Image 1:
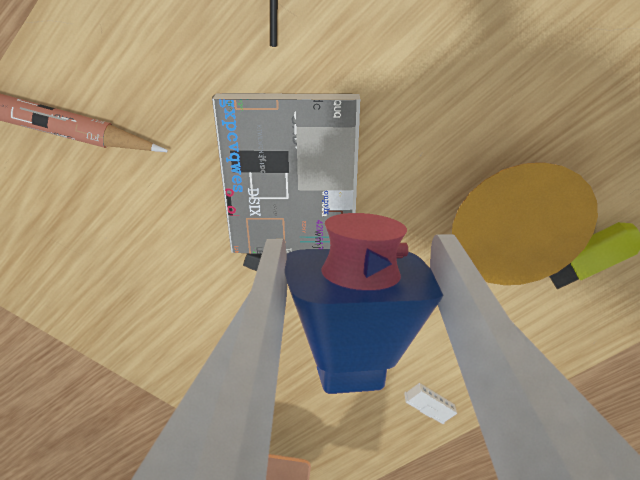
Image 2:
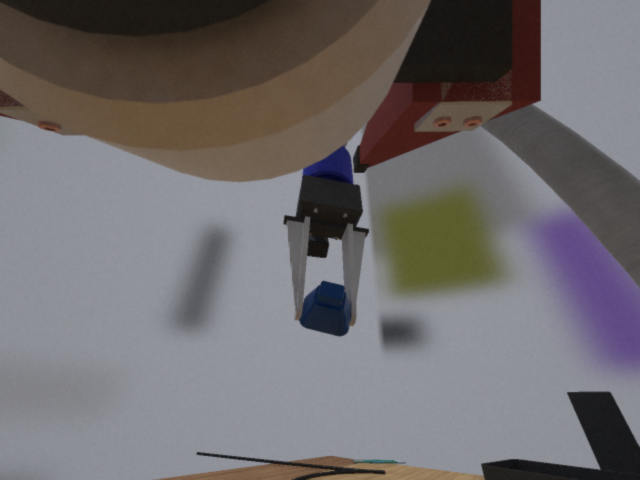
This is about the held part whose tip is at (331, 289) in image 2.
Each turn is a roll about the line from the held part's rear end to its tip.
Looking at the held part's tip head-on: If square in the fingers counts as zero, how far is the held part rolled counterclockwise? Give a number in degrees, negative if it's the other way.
-11
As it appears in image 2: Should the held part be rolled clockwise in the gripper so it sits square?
No
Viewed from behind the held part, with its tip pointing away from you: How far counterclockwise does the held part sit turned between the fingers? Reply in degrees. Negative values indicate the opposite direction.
11
